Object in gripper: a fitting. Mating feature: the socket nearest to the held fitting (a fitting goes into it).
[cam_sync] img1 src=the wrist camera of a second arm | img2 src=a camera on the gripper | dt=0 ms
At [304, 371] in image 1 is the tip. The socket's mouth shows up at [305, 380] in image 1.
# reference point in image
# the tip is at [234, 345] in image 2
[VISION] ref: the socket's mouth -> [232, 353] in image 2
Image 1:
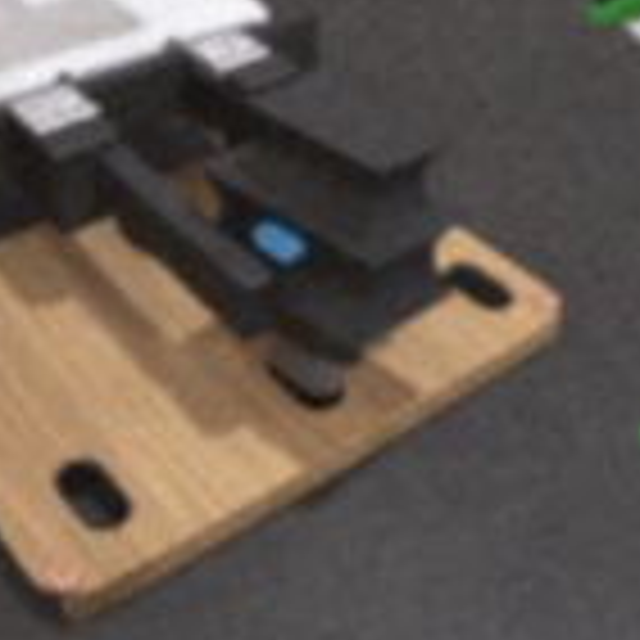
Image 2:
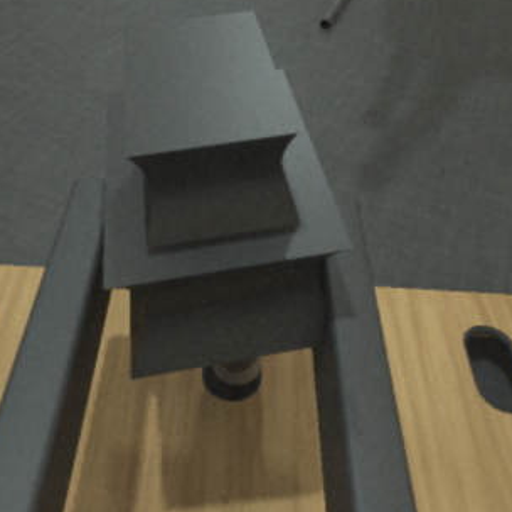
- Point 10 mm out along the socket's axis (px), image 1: [305, 349]
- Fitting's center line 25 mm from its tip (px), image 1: [318, 285]
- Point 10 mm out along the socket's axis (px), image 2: [236, 324]
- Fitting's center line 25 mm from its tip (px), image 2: [223, 263]
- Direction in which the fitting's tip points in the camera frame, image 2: [0.05, 0.77, 0.63]
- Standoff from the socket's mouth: 3.0 mm
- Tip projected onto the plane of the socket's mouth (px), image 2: [233, 353]
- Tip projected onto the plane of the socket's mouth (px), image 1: [304, 380]
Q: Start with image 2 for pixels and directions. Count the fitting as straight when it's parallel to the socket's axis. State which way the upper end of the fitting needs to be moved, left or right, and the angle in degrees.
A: Right, 9 degrees
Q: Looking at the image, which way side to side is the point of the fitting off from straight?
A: Right
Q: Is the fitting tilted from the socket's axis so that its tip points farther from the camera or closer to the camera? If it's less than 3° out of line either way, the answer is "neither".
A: neither
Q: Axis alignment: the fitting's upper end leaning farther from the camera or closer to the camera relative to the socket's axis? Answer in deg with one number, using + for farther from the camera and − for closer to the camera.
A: -1
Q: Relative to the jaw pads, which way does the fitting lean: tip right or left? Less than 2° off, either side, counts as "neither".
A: Right
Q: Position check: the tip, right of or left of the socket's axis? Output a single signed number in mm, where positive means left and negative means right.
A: -0.1
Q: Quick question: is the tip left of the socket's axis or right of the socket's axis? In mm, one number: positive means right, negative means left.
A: 0.1
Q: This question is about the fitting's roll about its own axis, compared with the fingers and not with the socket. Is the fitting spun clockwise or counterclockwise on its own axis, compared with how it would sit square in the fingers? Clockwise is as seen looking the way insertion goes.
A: Counterclockwise
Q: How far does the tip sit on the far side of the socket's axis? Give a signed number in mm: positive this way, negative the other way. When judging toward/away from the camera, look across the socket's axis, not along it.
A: 0.0
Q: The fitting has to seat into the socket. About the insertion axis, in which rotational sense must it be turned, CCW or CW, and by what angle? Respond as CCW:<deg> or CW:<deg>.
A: CW:9
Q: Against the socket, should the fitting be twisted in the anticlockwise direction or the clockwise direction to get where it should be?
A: clockwise
